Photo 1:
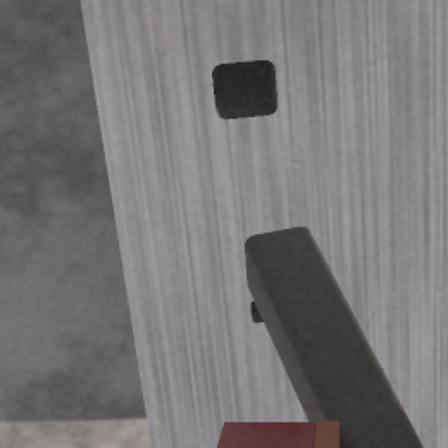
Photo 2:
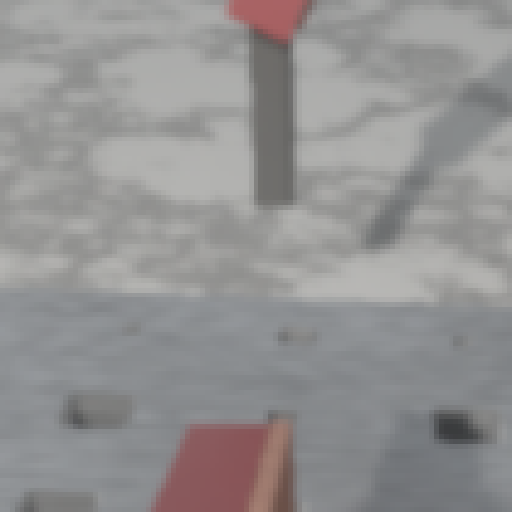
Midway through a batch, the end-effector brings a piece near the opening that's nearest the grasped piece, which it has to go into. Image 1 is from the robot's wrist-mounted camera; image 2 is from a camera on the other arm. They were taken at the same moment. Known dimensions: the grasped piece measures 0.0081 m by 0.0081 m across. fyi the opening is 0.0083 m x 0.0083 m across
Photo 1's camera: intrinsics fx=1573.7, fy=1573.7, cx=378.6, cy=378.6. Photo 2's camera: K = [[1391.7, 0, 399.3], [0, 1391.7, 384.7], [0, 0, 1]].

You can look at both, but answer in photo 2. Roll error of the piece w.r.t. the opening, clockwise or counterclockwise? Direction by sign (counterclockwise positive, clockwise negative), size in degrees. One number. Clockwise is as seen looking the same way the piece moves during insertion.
-1
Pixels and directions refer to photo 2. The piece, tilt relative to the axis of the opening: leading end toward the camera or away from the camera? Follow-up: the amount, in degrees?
away, 10 degrees
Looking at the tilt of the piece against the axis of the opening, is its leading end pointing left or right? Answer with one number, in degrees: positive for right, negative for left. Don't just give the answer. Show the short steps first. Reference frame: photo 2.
Leading end at (275, 197)
30 mm back along its center line: (271, 64)
If it were straight, that would be at (274, 55)
The difference has a component of 2.8 px left
At about 5.09 px/mm, that's 2.8 / 5.09 = 0.6 mm
Its tail end leans asin(0.6 / 30) = 1° that way, so its leading end points right
=> 1
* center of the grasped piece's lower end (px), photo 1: (279, 259)
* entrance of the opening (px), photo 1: (245, 90)
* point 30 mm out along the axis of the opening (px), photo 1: (267, 215)
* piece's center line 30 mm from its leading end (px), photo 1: (356, 417)
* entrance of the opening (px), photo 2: (297, 335)
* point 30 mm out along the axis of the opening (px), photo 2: (297, 207)
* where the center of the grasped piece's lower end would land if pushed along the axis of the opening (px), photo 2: (275, 336)
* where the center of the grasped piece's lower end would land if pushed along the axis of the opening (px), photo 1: (254, 120)
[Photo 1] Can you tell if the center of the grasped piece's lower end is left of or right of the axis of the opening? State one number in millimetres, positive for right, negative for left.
0.4
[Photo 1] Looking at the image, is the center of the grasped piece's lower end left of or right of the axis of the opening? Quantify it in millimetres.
right, 0.4 mm
